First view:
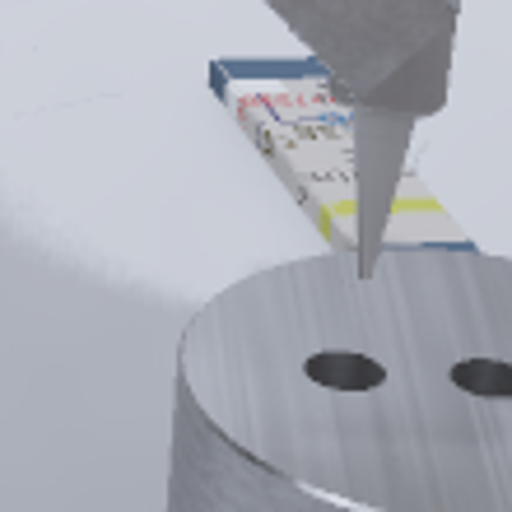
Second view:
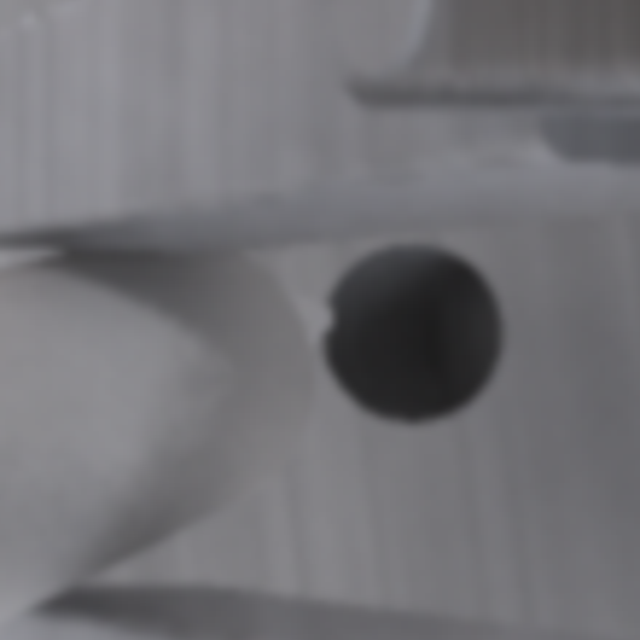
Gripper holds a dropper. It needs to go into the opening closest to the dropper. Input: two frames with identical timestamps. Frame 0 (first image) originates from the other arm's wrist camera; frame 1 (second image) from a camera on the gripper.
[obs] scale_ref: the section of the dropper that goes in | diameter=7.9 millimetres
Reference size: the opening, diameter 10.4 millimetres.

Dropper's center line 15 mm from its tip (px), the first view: [380, 153]
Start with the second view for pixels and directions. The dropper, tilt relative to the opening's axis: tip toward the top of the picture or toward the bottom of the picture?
Up
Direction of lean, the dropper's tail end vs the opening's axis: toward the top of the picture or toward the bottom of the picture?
Down
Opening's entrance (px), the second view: [410, 333]
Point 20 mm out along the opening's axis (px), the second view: [294, 321]
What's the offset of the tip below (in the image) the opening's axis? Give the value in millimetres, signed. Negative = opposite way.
-0.4
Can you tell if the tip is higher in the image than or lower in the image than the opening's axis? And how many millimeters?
0.4 mm higher
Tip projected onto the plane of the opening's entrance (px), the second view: [391, 323]
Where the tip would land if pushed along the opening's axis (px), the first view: [353, 374]
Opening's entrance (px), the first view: [344, 370]
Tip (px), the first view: [365, 278]
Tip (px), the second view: [318, 316]
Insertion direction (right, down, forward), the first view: [-0.11, 0.77, 0.63]
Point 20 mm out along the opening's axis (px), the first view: [362, 219]
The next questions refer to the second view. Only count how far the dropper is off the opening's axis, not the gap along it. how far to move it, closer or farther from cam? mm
closer, 1.2 mm
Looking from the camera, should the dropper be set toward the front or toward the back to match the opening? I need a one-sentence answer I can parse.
It should be set toward the front.
